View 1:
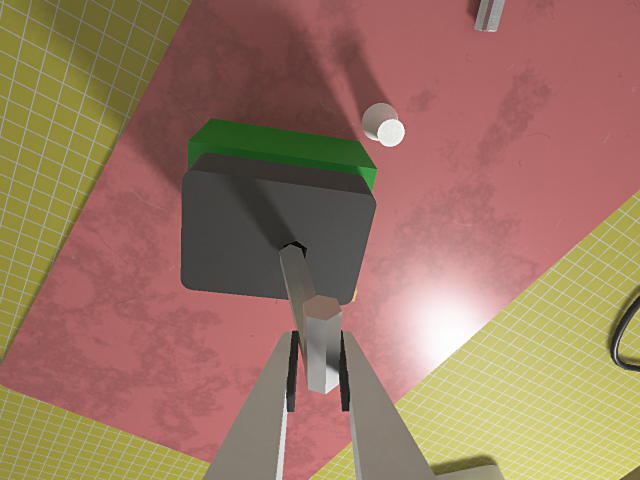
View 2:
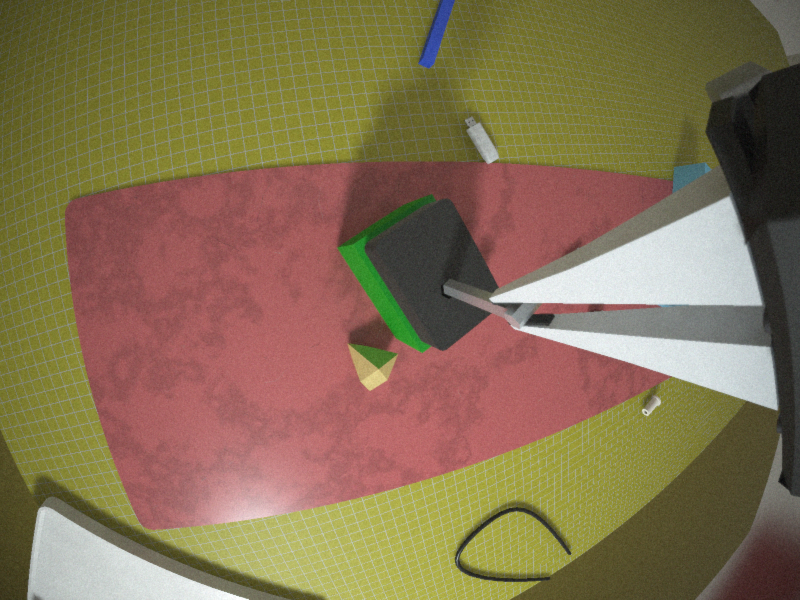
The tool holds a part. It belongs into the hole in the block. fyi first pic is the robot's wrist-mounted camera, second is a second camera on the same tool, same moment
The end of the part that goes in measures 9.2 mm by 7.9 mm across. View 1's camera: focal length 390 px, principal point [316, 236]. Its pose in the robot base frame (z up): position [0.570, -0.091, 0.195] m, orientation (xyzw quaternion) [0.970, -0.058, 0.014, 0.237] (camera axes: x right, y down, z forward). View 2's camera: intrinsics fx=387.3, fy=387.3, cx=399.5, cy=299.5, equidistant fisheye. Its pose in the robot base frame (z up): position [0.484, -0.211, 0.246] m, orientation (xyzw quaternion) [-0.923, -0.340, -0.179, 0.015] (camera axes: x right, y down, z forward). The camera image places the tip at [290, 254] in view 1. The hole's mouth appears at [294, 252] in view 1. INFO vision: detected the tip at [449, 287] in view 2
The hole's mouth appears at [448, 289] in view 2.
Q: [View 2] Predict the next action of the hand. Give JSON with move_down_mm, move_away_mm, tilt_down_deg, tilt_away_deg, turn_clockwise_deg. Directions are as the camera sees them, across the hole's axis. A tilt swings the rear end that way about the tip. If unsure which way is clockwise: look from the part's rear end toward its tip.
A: {"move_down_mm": 1.4, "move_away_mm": 0.7, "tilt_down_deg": -7, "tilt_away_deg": -5, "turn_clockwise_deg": 10}
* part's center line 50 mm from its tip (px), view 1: [318, 355]
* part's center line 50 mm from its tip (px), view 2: [513, 310]
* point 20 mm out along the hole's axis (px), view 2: [468, 292]
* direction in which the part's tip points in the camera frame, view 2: [-0.41, -0.22, 0.89]
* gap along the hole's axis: 2.2 mm
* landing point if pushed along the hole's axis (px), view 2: [447, 286]
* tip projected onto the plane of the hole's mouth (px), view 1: [290, 251]
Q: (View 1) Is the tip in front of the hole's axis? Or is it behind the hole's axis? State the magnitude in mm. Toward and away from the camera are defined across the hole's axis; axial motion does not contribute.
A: in front, 0.6 mm
